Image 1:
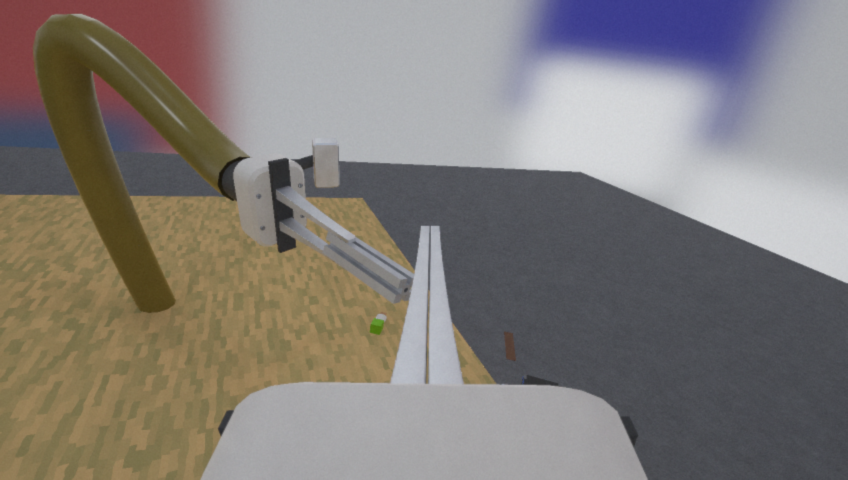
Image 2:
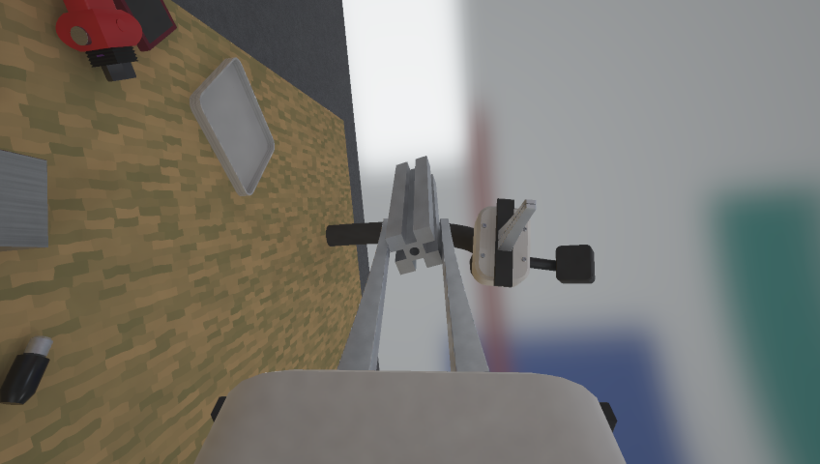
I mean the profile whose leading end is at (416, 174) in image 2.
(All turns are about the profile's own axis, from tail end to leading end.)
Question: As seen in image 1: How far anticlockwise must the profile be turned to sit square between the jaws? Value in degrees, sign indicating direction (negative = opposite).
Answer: 18
